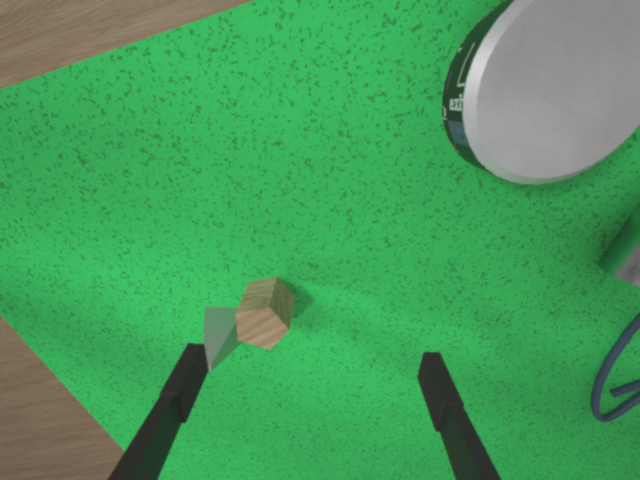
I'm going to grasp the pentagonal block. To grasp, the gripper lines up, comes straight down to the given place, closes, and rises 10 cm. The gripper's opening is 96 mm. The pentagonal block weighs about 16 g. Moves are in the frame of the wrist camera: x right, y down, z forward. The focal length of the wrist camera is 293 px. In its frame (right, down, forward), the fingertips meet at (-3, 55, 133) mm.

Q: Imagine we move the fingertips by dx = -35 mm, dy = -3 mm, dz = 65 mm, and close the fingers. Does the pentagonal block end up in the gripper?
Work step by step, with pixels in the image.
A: Open fingertips: (192, 313) and (335, 318)
Their height above the table: 19 mm
Way in: clear.
The fingers overlap it by 15 mm from their tips.
Width at the pads: 32 mm
Once gripped, the pads press on it head-on.
Weight: about 16 g
Center of mass: (265, 310), 3 mm horizontally from the middle of where it's gripped
The pads can hold that.
Answer: Yes.

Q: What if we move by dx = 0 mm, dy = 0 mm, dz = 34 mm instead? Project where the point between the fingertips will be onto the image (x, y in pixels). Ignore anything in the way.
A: (314, 336)

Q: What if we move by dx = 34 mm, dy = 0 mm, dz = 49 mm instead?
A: (369, 328)
